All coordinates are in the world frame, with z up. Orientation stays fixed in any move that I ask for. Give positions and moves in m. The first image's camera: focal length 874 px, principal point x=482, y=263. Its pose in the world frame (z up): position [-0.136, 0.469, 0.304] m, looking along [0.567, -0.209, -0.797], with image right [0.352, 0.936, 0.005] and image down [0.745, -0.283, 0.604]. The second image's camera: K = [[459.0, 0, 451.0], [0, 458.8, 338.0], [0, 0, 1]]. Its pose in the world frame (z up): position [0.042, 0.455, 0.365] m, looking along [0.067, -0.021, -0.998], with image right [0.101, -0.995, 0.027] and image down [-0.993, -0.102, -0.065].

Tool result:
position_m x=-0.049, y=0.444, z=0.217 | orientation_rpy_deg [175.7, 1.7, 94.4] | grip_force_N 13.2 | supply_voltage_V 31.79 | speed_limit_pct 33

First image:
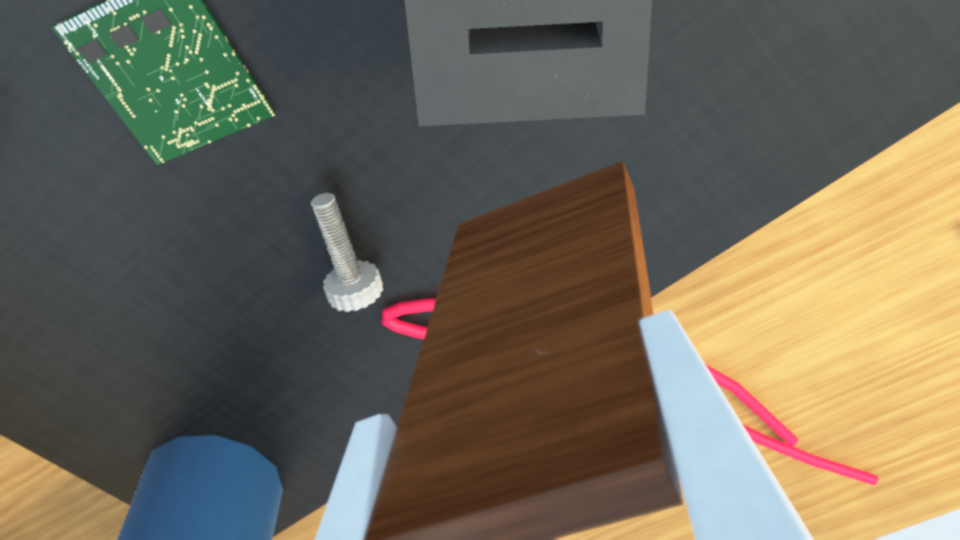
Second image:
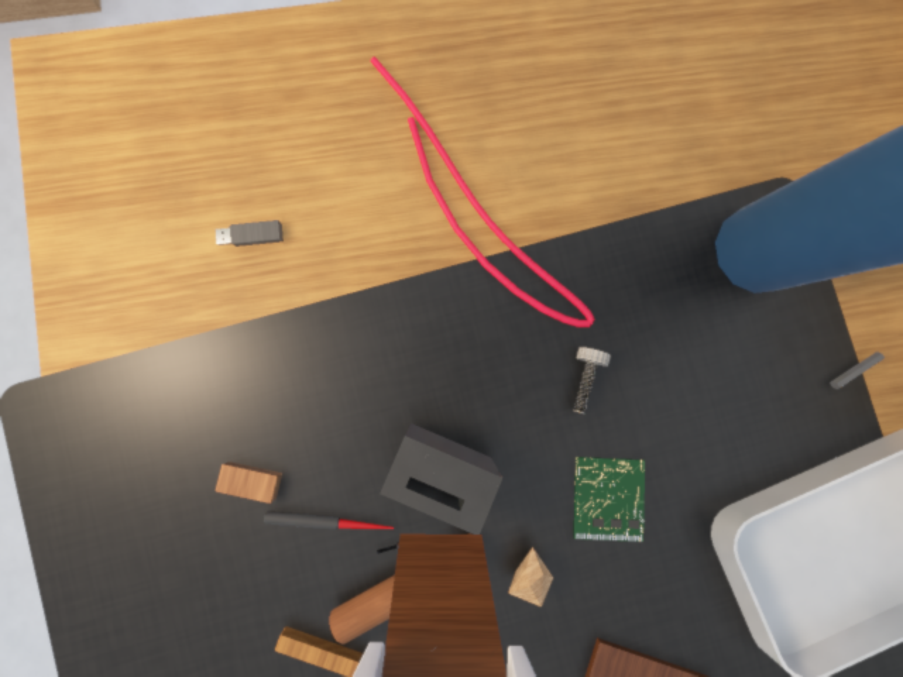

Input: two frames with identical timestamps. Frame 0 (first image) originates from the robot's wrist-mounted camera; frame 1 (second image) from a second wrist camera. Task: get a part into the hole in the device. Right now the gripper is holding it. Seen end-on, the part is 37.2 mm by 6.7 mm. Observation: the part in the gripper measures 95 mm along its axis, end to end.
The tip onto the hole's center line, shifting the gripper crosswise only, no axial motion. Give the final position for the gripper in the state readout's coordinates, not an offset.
x=-0.051, y=0.447, z=0.217
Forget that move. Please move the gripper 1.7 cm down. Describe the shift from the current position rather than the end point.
x=0.000, y=0.000, z=-0.017
